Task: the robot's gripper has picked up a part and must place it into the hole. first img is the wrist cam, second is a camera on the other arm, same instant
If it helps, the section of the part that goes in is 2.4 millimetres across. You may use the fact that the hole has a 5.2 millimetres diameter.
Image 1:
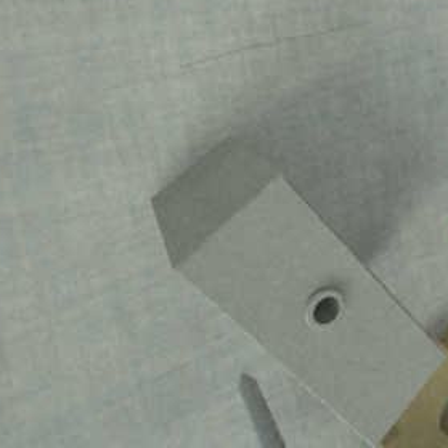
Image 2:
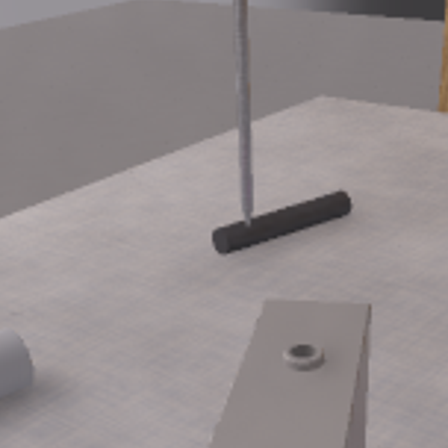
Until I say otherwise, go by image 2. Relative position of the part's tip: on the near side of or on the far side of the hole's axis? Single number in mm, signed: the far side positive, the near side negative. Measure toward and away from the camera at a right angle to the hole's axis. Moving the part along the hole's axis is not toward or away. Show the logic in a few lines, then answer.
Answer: Image 2: tip at (248, 226), hole at (303, 351)
Image 1: tip at (242, 373), hole at (326, 310)
Let g be the gap along the axis, d the offset away from image 2's camera, and s the offset to the right in image 2
s ≈ -9.9 mm
In image 2 it looks 23.6 mm out along the axis: 0.88 g + 0.48 d + 0.02 s = 23.6
In image 1 it looks -2.0 mm out along the axis: 0.52 g - 0.83 d - 0.2 s = -2.0
Solving: g = 18.2 mm, d = 16.2 mm
Answer: 16.2
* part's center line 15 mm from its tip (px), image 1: (268, 433)
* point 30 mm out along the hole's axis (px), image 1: (394, 392)
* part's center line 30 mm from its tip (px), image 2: (242, 58)
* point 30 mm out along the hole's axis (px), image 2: (303, 192)
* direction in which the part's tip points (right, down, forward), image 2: [0.05, 0.84, 0.55]
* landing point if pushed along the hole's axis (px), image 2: (251, 313)
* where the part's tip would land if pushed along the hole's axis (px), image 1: (219, 320)
